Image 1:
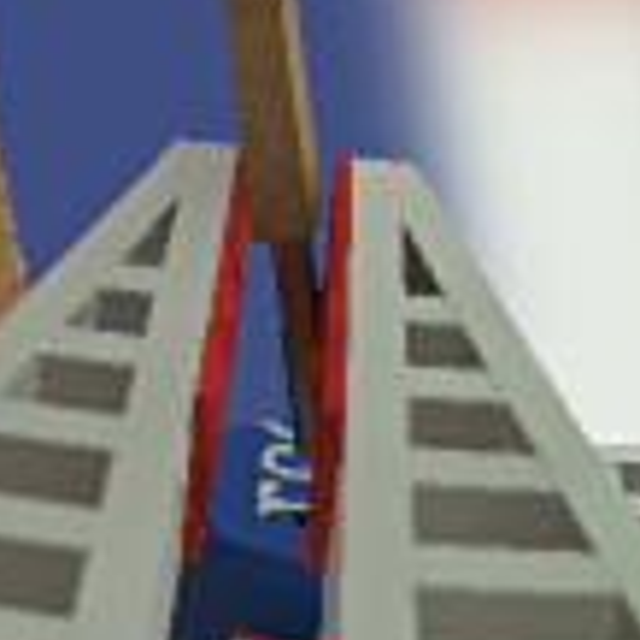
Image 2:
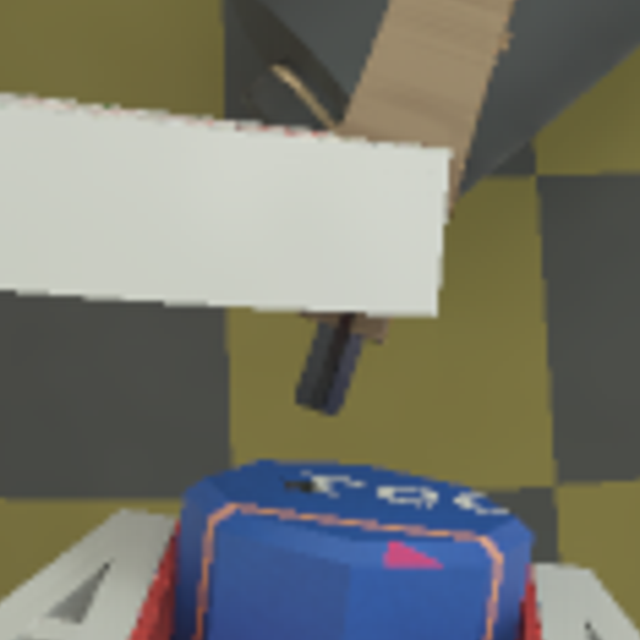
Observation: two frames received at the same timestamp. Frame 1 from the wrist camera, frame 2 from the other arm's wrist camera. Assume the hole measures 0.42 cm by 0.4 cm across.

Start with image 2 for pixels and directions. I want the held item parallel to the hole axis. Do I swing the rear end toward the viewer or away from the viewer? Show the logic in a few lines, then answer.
If it were straight, the held item would be seen about 79° from end-on
It's seen about 91° from end-on
Its rear end leans 91 - 79 = 12° away from the viewer, so its leading end points toward the viewer
Final answer: toward
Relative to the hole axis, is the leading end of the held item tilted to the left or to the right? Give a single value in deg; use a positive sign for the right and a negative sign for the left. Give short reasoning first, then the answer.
Leading end at [312, 409]
30 mm back along its center line: [438, 46]
If it were straight, that would be at [363, 14]
The difference has a component of 80.4 px to the right
At about 13.07 px/mm, that's 80.4 / 13.07 = 6.2 mm
Its rear end leans asin(6.2 / 30) = 12° that way, so its leading end points to the left
Final answer: -12
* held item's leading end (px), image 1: [321, 451]
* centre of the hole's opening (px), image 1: [313, 517]
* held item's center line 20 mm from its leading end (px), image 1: [285, 193]
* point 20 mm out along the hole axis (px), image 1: [341, 286]
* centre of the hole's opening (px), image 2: [303, 486]
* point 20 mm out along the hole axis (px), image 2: [335, 228]
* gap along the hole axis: 6.1 mm
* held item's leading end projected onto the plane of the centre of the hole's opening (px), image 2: [303, 486]
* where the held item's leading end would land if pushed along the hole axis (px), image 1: [313, 517]
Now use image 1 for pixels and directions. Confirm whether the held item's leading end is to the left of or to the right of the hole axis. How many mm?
0.0 mm
